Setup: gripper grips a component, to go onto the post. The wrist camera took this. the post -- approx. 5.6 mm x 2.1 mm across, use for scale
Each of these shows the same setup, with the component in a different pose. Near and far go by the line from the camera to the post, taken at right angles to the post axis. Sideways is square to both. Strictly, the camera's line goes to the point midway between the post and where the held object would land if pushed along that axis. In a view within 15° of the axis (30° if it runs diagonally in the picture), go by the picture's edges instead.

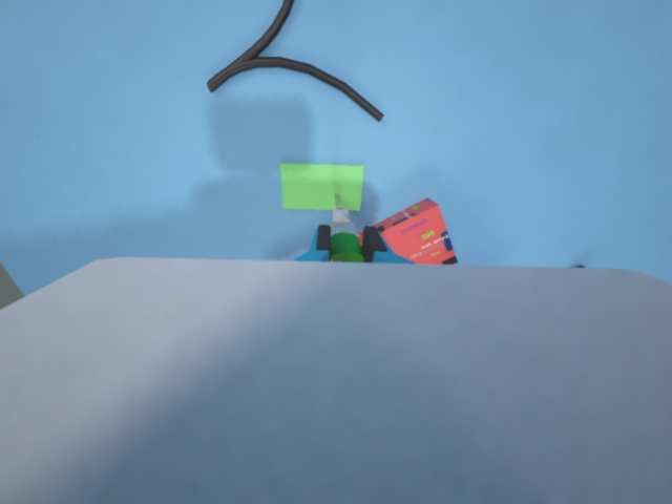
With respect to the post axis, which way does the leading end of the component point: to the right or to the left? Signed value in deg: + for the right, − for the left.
0

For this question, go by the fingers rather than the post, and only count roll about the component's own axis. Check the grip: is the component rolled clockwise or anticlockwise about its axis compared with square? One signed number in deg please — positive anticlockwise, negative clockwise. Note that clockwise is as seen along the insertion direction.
0

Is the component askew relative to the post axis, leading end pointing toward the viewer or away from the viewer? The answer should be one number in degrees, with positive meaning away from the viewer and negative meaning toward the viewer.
0

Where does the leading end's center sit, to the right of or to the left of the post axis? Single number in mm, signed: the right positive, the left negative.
0

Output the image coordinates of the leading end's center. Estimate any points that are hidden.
[340, 214]

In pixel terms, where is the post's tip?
[339, 209]

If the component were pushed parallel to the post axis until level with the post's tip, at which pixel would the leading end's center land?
[339, 209]

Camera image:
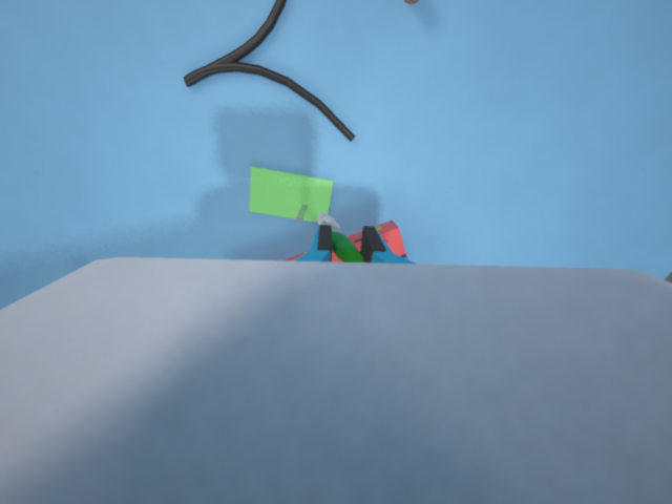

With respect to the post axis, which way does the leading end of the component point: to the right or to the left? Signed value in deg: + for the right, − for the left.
-10

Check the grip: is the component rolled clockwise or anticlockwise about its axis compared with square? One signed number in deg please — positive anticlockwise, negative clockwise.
-28

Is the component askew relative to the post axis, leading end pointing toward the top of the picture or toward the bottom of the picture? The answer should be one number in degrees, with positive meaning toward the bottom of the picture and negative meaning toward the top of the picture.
0

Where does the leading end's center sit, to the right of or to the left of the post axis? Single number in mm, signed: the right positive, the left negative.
19

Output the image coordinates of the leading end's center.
[325, 219]

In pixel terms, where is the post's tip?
[299, 218]

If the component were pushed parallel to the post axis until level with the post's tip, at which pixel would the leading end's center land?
[325, 215]

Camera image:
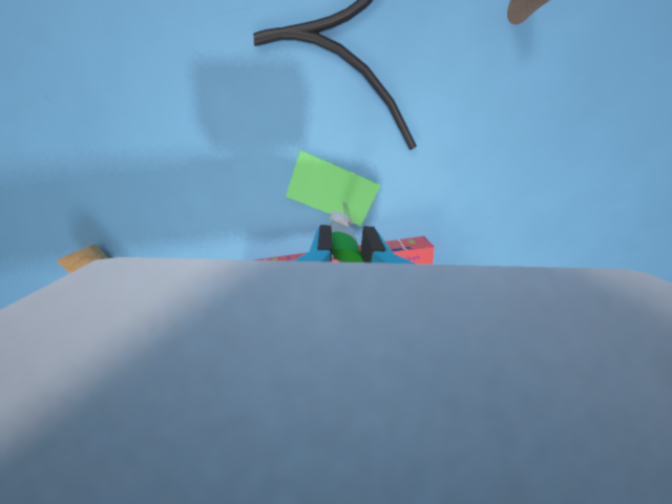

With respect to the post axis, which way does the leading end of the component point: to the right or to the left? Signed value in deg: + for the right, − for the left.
-2

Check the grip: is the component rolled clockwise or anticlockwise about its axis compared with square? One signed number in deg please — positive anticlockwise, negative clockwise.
-22

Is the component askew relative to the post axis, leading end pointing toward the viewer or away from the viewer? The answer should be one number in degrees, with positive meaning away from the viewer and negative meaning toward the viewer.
2

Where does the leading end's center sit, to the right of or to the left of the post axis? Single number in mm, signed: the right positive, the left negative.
-7

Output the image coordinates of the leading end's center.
[338, 216]

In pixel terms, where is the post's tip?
[349, 220]

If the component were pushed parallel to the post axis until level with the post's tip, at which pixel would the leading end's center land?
[338, 216]

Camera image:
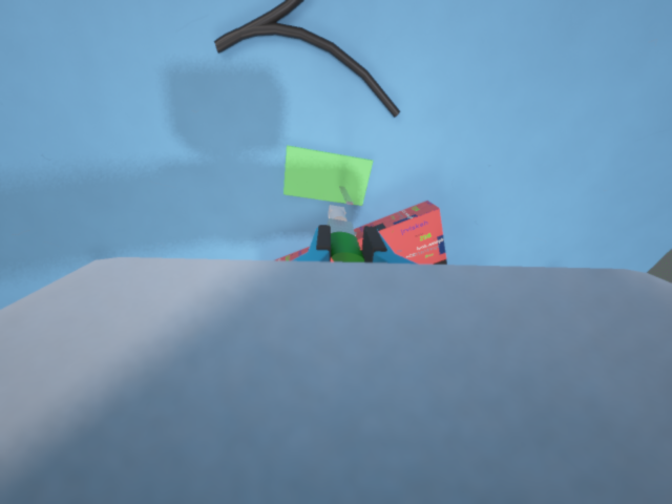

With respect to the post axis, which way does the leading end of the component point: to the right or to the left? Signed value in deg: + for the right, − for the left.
1

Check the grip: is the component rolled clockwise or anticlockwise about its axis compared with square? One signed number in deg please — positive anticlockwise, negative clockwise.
-9

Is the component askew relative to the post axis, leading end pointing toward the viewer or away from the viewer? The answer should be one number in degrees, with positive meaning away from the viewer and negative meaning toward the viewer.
1

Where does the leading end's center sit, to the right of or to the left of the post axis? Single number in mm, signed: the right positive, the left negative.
-11

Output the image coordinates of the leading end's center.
[335, 210]

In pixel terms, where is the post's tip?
[349, 203]

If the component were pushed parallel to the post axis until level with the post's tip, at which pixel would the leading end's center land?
[334, 206]

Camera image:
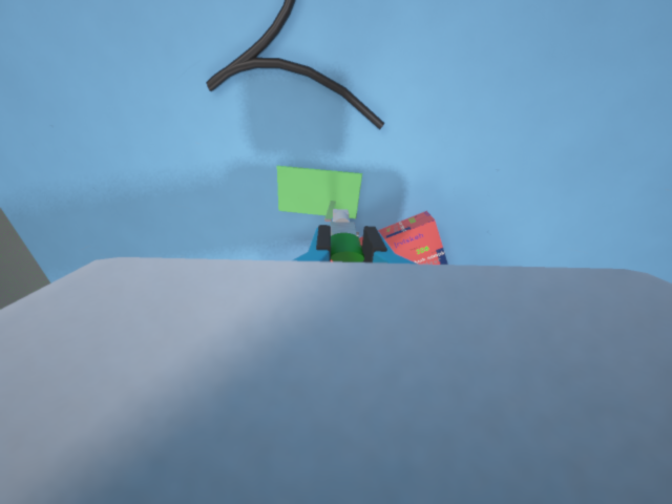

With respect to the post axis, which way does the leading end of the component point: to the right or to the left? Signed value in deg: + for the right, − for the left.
-5

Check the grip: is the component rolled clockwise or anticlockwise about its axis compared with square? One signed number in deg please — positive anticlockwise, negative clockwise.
0

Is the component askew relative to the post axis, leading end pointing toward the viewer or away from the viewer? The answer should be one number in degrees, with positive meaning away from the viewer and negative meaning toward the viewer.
3

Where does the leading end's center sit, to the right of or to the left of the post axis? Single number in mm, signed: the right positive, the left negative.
8

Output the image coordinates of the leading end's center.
[340, 214]

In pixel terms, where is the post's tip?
[328, 220]

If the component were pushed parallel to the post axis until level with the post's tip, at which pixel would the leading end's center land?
[340, 212]

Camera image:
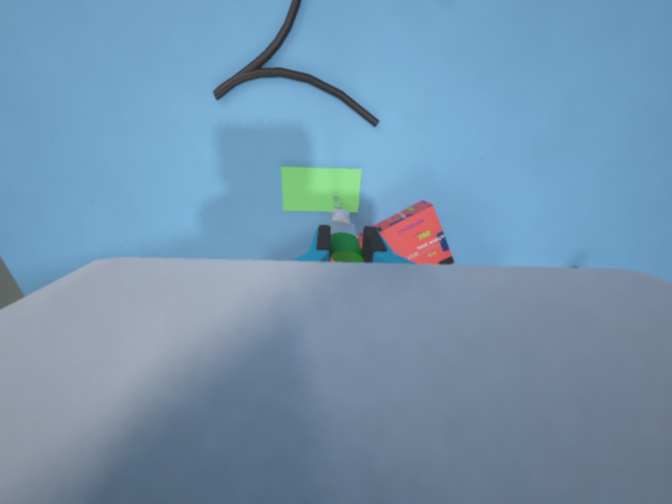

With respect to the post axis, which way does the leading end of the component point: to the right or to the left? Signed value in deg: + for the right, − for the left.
0

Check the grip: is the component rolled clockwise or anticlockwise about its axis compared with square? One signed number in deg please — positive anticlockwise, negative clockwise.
-9

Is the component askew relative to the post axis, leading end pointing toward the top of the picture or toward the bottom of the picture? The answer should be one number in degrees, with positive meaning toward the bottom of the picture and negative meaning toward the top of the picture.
-3

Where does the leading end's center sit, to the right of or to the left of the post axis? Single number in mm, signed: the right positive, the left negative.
1

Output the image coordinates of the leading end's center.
[340, 214]

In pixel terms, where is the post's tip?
[337, 208]

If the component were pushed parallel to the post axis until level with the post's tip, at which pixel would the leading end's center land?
[339, 208]

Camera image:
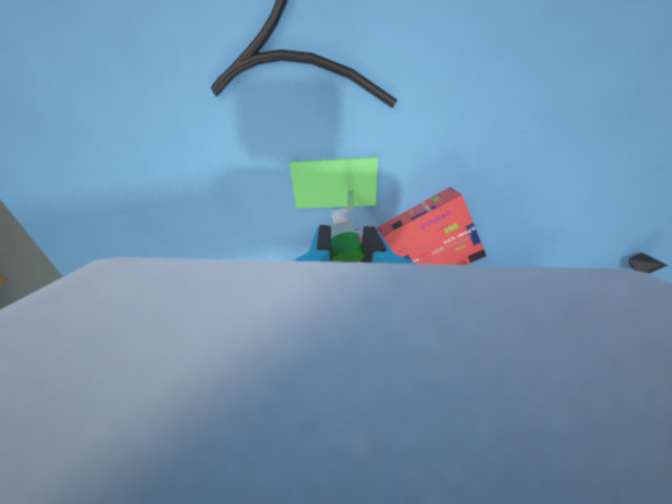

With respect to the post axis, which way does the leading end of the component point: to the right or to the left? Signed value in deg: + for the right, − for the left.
-4

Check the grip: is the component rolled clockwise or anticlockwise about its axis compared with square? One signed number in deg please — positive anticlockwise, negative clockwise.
16

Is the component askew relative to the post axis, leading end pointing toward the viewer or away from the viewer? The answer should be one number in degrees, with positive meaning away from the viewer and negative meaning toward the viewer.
4

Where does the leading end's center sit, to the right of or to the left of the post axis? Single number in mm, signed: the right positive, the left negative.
-7

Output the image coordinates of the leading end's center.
[340, 214]

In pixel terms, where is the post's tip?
[350, 209]

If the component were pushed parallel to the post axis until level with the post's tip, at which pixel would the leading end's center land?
[340, 212]

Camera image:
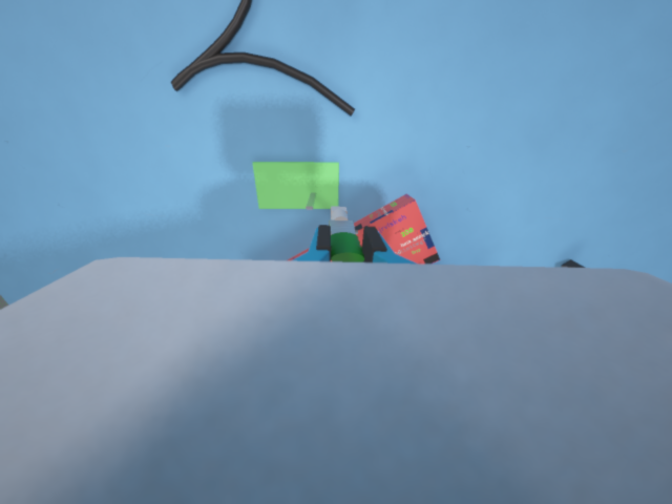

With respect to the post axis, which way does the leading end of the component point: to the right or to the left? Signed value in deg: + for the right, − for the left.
-2

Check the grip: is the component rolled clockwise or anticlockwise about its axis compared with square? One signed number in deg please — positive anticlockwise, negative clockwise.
0

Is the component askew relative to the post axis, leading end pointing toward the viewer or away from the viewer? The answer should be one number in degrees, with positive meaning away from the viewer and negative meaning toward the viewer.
-2

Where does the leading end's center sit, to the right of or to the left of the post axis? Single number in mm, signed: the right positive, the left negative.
21

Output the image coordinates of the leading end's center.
[338, 211]

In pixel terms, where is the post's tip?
[309, 208]

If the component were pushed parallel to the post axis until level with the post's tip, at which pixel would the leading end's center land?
[337, 208]
